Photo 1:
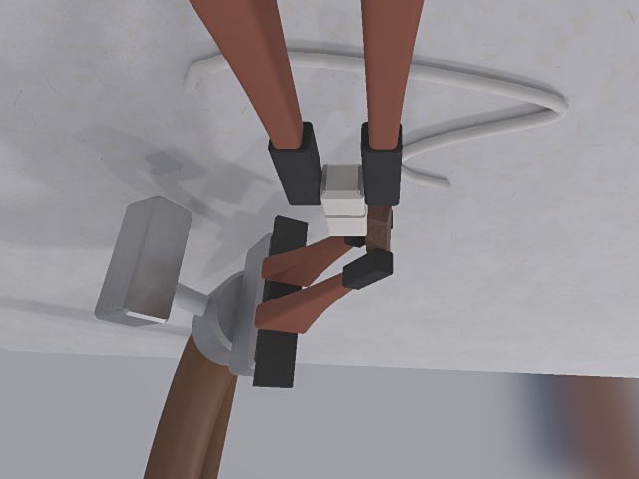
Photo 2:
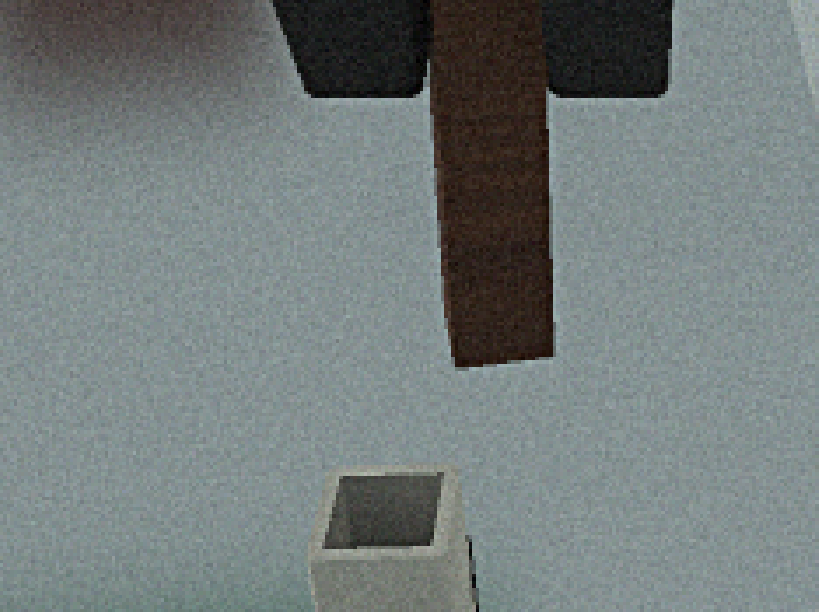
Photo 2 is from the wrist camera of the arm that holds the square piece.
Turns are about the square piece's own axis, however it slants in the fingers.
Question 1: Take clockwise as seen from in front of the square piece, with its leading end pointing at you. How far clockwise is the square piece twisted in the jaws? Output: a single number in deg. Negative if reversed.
12.2

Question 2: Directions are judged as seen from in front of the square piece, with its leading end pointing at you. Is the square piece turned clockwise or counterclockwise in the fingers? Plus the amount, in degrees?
Clockwise, 12.2°
